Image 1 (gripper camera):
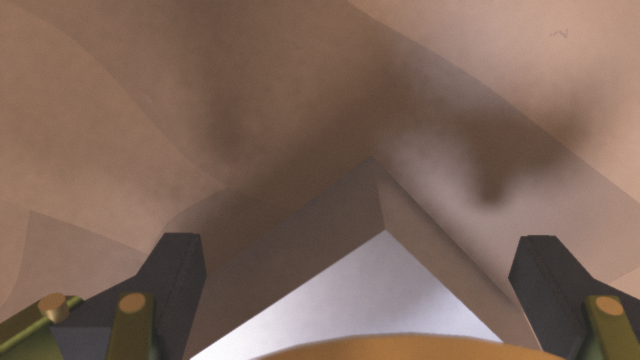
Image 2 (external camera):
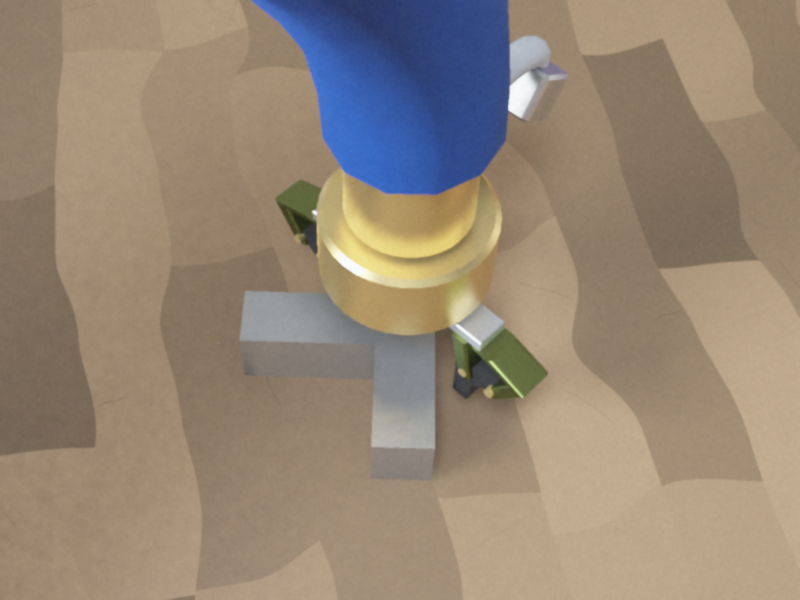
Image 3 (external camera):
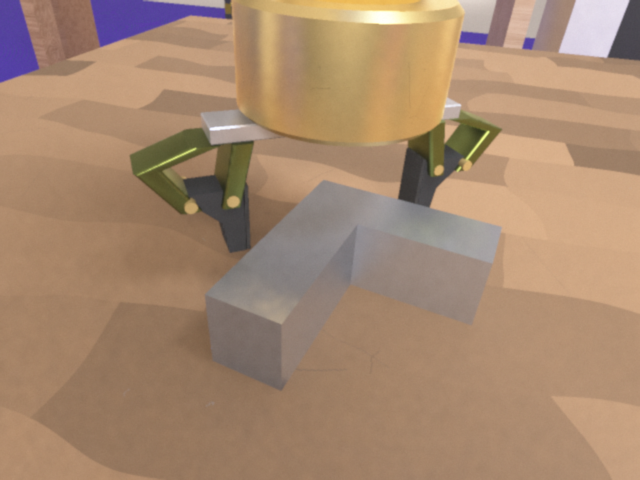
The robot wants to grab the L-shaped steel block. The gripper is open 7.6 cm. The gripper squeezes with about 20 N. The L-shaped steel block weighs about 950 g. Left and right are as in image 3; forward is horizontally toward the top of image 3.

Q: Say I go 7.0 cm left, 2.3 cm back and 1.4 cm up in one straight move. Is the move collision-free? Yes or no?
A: No
